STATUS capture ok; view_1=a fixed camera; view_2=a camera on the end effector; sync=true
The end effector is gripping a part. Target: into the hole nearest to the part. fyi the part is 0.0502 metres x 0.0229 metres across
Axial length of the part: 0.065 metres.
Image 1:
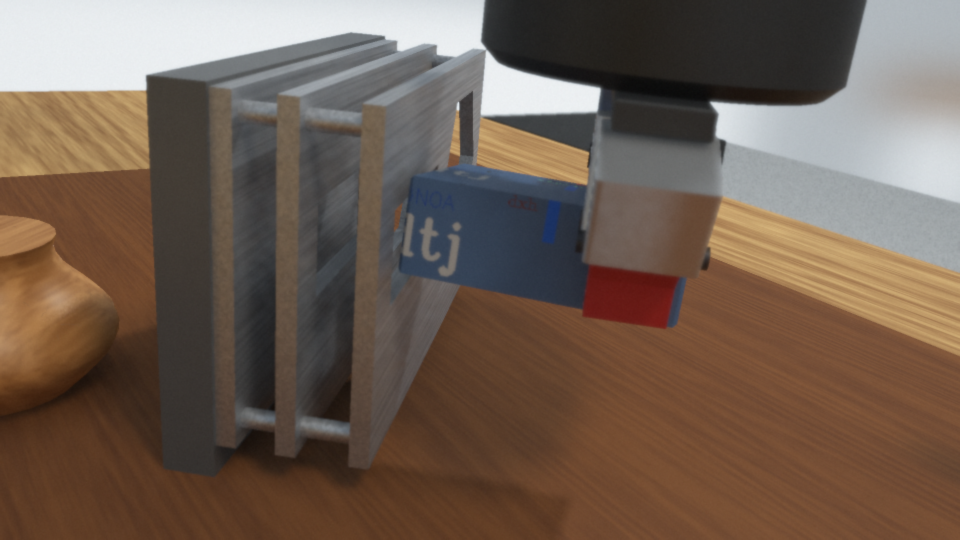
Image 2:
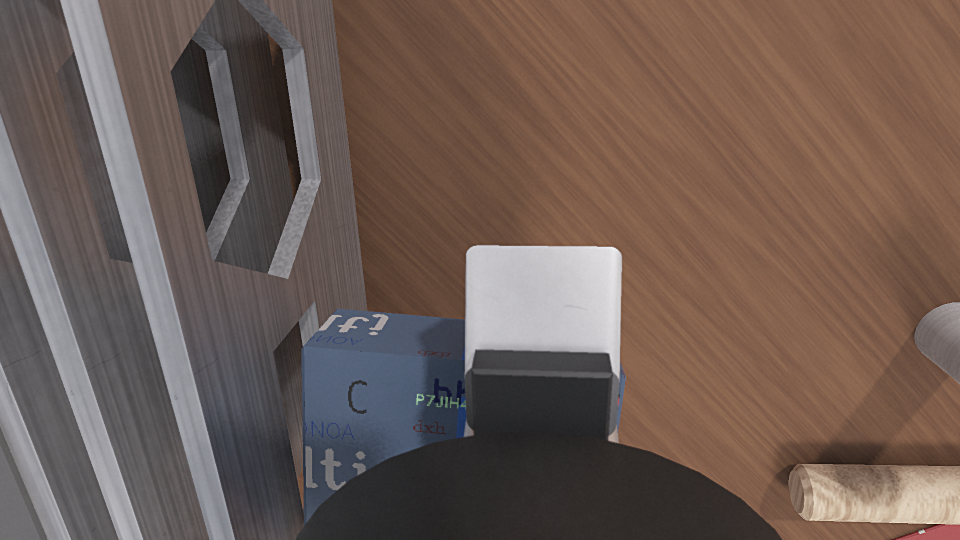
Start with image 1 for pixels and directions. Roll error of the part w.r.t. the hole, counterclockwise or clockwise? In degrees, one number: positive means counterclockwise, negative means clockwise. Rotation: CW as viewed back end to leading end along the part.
-8
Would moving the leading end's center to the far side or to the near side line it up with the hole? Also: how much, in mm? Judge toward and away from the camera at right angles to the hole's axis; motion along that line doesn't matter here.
Far side, 0.3 mm
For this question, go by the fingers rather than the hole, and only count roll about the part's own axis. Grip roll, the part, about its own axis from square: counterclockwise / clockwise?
Clockwise
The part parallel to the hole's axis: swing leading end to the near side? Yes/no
Yes
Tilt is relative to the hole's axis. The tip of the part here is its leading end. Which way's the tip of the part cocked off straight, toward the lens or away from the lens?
Away
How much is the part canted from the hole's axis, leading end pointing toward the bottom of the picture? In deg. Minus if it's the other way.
-3
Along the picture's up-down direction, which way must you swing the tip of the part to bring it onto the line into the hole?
Downward
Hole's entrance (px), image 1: [416, 229]
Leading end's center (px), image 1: [432, 212]
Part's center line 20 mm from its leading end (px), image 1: [507, 226]
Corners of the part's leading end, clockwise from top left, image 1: [410, 178], [460, 166], [449, 239], [398, 267]
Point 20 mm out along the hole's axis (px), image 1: [492, 238]
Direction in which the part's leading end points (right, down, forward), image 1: [-0.97, -0.19, 0.18]
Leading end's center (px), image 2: [319, 428]
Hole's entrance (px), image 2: [311, 419]
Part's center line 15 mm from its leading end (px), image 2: [384, 434]
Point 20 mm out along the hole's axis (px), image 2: [394, 423]
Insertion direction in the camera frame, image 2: [-0.99, -0.02, 0.11]
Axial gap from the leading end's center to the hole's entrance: 3.6 mm
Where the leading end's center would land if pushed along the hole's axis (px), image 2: [303, 428]
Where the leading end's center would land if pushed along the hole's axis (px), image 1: [418, 210]
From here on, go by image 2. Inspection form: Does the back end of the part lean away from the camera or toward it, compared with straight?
The back end leans 5° away from the camera.
